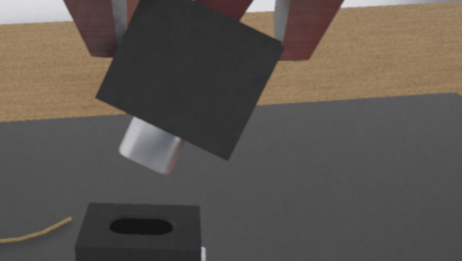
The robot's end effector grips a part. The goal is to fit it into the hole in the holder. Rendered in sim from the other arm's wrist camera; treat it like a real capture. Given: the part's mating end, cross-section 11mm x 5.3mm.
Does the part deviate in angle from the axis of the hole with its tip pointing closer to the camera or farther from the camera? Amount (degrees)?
Closer, 12 deg
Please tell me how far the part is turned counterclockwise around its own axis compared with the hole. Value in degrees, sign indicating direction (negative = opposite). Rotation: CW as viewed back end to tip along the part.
-1
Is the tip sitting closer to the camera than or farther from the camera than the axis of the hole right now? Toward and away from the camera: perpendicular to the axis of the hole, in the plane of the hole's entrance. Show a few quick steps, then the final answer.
Tip at (143, 162), hole at (141, 224)
Gap along the axis ≈ 11.9 mm
Pushed straight in, it lands at (143, 217)
Its miss has a component of 6.9 px farther from the camera
Scale that way ≈ 2.46 px/mm
Offset = 6.9 / 2.46 = 2.8 mm
Answer: Farther
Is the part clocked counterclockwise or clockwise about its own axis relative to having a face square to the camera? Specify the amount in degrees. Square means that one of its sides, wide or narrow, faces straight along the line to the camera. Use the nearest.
Counterclockwise, 2 deg
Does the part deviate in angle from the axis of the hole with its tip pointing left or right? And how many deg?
Left, 25 deg
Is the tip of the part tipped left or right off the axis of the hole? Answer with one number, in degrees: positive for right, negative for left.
-25
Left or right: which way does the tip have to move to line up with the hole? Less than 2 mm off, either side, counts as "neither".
neither
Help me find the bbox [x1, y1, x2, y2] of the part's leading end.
[119, 151, 167, 174]
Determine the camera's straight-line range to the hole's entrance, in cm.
11.7 cm
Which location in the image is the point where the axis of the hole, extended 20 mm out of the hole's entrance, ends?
(140, 128)
